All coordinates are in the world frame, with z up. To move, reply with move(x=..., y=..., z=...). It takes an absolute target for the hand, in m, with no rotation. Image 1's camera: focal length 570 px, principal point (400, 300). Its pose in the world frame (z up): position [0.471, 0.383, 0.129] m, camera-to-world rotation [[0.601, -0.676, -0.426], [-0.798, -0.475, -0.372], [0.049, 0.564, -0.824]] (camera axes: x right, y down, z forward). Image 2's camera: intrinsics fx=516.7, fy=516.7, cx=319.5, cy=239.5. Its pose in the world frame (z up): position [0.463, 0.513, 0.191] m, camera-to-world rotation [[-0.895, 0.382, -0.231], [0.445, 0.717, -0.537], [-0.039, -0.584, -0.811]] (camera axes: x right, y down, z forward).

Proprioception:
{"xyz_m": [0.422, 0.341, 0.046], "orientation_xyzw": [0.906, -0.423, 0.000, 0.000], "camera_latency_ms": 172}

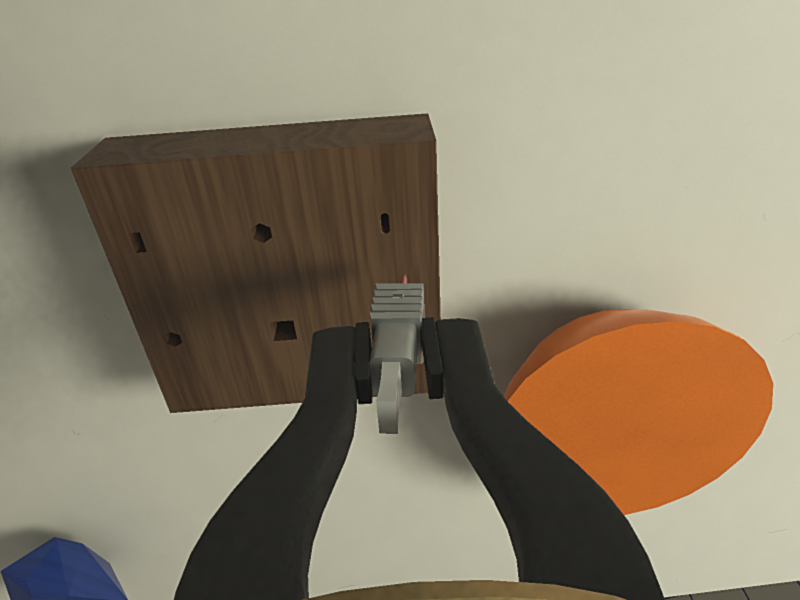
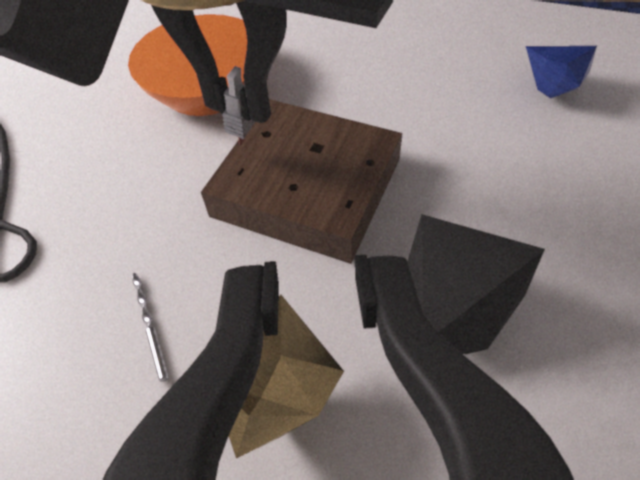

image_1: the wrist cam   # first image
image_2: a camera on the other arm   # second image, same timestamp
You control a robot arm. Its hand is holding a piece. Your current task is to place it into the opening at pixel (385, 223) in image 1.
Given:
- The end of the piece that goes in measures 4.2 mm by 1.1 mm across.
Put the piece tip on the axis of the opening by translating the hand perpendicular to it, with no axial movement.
move(x=0.427, y=0.350, z=0.046)

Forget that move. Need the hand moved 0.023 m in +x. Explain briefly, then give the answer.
Now at [0.422, 0.341, 0.046]
Move by [0.023, 0.000, 0.000]
x: 0.422 + 0.023 = 0.445
y: 0.341 + 0.000 = 0.341
z: 0.046 + 0.000 = 0.046
Final answer: move(x=0.445, y=0.341, z=0.046)
